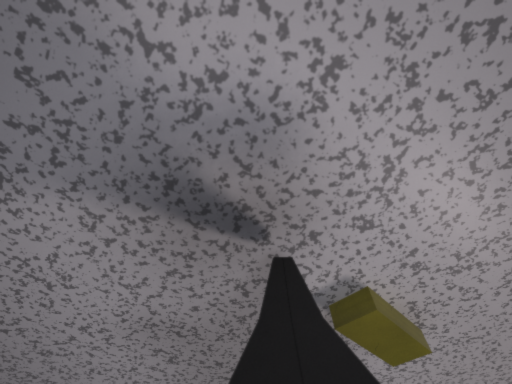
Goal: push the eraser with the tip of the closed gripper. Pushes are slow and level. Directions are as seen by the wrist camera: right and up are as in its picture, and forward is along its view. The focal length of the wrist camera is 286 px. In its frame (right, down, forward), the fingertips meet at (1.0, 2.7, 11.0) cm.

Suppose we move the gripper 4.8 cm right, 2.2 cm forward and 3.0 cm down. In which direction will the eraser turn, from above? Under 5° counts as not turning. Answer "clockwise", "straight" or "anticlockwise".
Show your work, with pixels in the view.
The push goes from (282, 261) to (382, 313).
In the view, it goes mostly right.
The center of mass is at (381, 329). Projected to the push's height, it's at (383, 333).
The push's line passes above the center of mass.
Pushing right, above the center of mass, turns it clockwise.
Answer: clockwise

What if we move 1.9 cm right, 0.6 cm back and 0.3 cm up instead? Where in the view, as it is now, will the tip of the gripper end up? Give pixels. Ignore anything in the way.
(335, 257)
